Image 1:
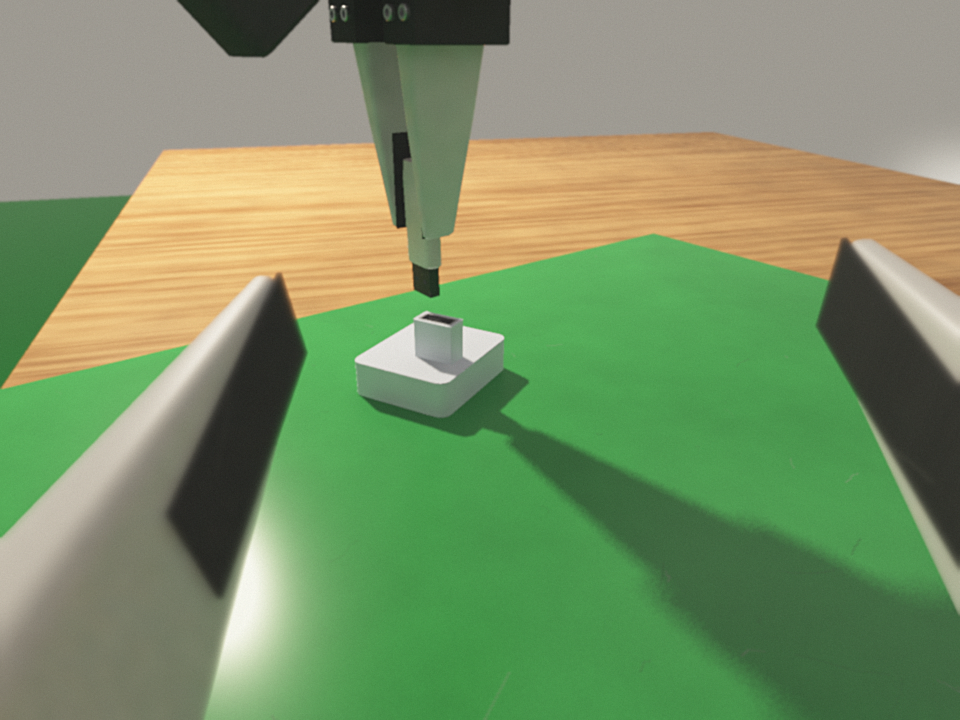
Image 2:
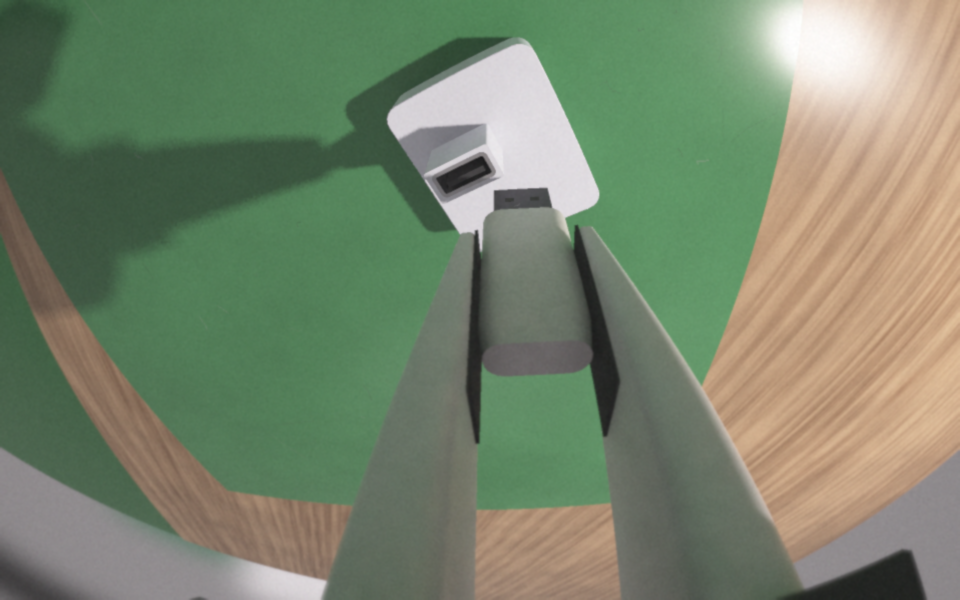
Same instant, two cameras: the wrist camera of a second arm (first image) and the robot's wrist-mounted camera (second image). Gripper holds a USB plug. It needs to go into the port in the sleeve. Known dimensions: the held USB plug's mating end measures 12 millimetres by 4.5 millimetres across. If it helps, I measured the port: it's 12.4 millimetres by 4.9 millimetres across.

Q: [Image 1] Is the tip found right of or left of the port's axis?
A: left
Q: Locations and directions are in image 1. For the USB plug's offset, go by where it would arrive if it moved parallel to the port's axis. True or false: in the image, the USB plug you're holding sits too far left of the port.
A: True
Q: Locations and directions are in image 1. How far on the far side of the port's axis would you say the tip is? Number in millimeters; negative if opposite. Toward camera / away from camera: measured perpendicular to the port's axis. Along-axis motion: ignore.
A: 13
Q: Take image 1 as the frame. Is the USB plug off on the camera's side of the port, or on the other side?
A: the other side
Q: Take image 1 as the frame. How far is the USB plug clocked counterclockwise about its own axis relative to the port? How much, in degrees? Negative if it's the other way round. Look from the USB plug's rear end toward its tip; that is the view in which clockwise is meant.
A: -23
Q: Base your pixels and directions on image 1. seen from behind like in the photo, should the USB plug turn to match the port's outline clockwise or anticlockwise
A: anticlockwise
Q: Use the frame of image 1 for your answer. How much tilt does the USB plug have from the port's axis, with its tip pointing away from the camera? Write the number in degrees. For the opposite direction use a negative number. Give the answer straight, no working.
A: 1
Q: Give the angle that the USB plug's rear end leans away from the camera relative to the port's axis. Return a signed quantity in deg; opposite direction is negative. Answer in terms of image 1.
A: -1
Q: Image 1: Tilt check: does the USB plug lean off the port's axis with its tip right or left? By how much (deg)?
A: right, 1°
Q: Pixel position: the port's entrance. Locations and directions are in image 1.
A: (438, 319)
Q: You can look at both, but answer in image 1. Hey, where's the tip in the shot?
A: (426, 292)
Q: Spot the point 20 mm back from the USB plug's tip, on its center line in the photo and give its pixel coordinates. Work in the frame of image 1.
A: (423, 242)
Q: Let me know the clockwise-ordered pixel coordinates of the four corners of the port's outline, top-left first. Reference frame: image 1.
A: (420, 318), (427, 314), (456, 320), (449, 324)
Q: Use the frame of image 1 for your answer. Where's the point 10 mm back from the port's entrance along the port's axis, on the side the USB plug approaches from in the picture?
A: (437, 293)
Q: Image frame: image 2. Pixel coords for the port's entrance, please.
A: (463, 175)
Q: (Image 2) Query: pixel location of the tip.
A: (521, 197)
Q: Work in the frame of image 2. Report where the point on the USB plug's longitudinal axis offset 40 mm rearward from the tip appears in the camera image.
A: (533, 314)
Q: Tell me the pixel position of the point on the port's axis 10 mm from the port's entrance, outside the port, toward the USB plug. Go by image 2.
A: (461, 194)
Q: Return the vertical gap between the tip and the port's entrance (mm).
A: 6 mm
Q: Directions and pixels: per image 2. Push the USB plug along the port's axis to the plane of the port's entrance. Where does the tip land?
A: (519, 185)
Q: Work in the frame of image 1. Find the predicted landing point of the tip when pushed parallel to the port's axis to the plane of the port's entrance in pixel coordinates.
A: (427, 307)
